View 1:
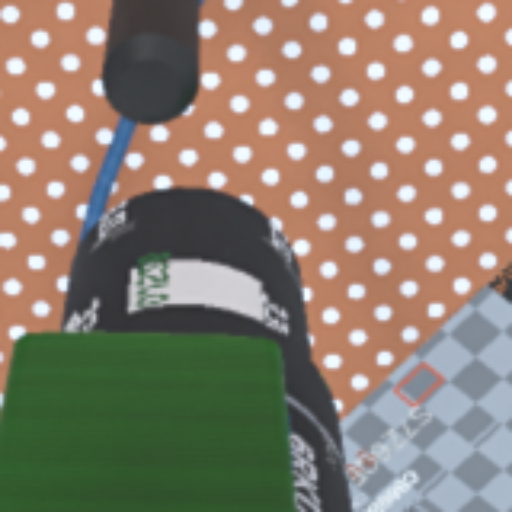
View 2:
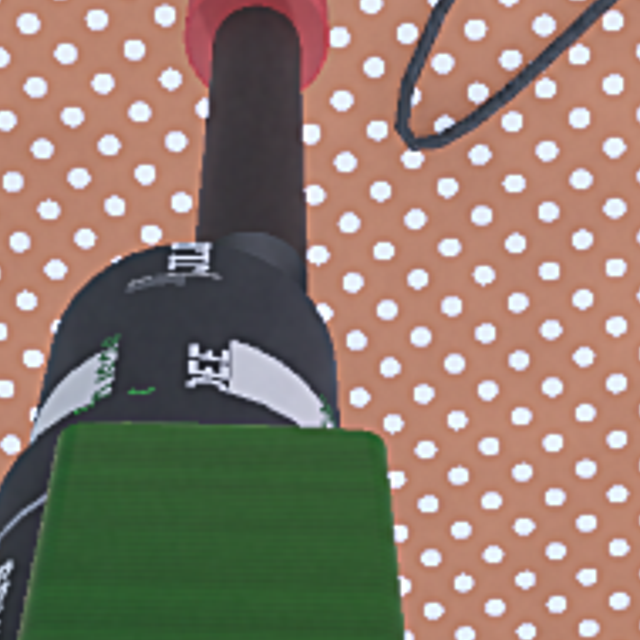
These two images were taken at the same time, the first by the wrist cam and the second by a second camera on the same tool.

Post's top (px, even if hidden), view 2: (249, 296)
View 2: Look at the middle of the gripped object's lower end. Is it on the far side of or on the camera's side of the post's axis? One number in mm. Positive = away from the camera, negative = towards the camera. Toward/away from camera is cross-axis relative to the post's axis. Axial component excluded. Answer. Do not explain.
-7.9
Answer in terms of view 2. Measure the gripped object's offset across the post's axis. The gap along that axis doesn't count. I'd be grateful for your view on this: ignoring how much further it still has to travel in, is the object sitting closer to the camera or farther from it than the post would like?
closer
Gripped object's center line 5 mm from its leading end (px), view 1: (184, 322)
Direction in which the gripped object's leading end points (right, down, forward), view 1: [0.00, -0.29, 0.96]
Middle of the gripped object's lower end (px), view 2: (192, 370)
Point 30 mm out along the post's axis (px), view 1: (140, 233)
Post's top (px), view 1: (150, 87)
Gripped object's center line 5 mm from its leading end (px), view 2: (189, 408)
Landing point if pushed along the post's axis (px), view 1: (186, 159)
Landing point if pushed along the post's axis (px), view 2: (206, 210)
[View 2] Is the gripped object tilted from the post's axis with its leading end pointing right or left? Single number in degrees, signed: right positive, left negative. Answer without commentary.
0
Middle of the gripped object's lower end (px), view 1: (185, 290)
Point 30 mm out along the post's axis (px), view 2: (243, 506)
